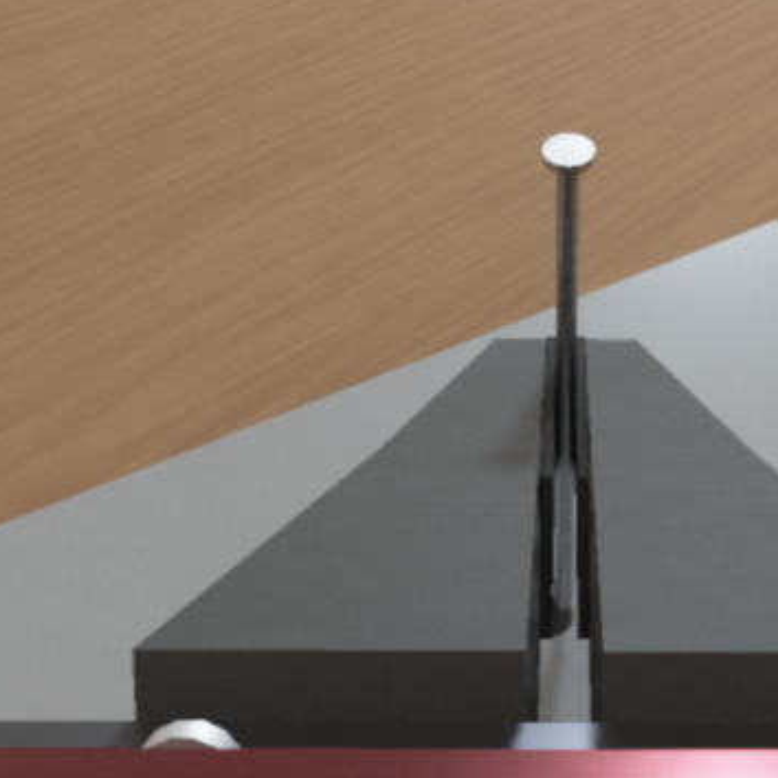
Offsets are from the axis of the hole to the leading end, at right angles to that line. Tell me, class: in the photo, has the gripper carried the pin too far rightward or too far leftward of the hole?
It has carried it too far rightward.

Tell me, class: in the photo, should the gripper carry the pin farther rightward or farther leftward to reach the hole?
It should carry it farther leftward.

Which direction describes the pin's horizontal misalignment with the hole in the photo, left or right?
Right
